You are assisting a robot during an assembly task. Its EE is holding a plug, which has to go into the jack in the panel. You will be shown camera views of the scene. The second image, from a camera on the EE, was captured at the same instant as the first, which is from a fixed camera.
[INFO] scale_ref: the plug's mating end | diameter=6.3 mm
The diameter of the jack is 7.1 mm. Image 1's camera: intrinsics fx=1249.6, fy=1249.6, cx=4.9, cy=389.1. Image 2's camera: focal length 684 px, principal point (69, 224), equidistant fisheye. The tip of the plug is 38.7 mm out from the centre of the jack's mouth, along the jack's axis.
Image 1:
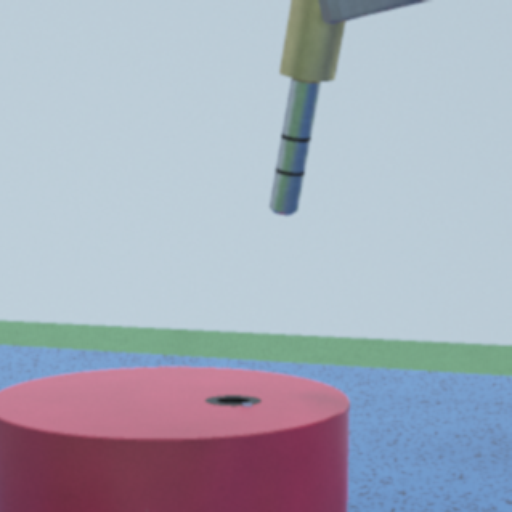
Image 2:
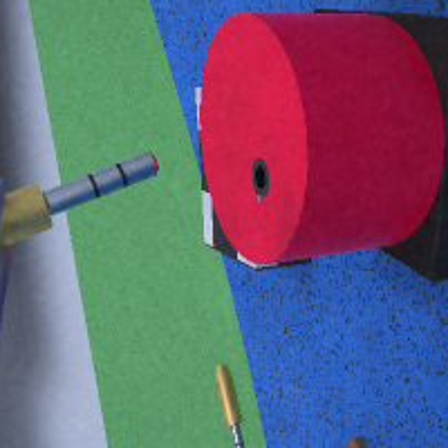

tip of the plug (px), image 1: (282, 212)
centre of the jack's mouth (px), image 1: (233, 400)
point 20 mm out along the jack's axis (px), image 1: (233, 307)
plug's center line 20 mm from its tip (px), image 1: (298, 122)
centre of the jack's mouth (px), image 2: (260, 177)
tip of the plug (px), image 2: (155, 162)
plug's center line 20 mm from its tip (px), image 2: (81, 190)
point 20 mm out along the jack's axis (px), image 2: (198, 184)
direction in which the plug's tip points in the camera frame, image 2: [0.93, -0.36, 0.10]
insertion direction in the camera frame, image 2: [0.98, -0.11, 0.16]
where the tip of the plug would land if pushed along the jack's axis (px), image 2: (290, 150)
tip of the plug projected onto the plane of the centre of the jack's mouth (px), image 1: (281, 383)
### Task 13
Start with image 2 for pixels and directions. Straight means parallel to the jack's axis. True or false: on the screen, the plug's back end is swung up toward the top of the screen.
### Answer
False
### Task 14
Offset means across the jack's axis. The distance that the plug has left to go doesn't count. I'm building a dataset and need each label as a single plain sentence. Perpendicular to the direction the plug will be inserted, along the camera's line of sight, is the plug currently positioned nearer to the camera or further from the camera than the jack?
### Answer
It is positioned nearer to the camera.
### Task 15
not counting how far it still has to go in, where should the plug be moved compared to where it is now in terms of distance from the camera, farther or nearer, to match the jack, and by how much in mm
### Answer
farther, 20.8 mm
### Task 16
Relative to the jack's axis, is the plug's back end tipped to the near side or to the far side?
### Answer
far side
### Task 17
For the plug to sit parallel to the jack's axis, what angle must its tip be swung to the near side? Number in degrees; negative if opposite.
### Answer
-1.9
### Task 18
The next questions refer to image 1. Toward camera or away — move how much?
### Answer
19.3 mm toward the camera.
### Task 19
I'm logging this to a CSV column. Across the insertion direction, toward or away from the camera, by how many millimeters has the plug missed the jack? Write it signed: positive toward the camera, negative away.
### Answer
-19.3
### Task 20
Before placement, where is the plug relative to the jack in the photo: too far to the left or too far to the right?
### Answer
It's too far to the right.
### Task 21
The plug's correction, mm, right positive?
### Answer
-10.4 mm
